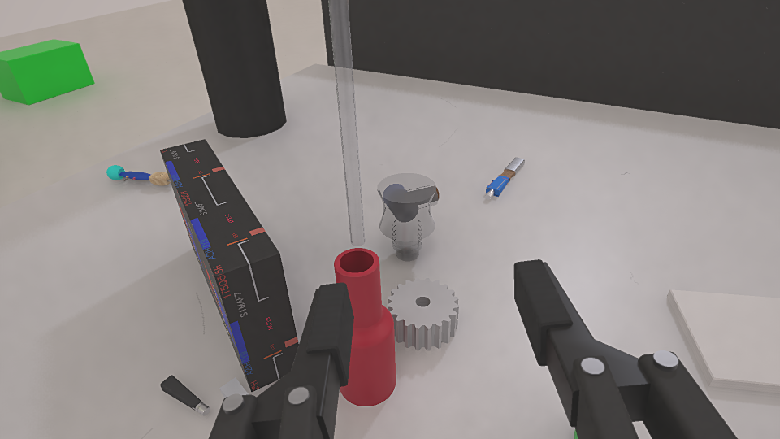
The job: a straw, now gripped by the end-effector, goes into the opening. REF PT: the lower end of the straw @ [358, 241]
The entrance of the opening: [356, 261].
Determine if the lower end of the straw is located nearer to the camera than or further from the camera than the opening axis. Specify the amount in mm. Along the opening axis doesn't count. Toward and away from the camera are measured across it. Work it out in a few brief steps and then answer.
Lower end at [358, 241], opening at [356, 261]
Gap along the axis ≈ 7.6 mm
Pushed straight in, it lands at [359, 255]
Its miss has a component of 5.7 px further from the camera
Scale that way ≈ 1.45 px/mm
Offset = 5.7 / 1.45 = 3.9 mm
=> Further, 3.9 mm

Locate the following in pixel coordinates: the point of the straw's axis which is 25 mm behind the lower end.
[353, 191]

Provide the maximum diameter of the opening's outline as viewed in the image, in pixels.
34 px

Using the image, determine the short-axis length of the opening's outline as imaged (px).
22 px

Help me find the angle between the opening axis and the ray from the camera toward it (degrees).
51°

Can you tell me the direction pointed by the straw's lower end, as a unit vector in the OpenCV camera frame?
[0.03, 0.82, 0.57]
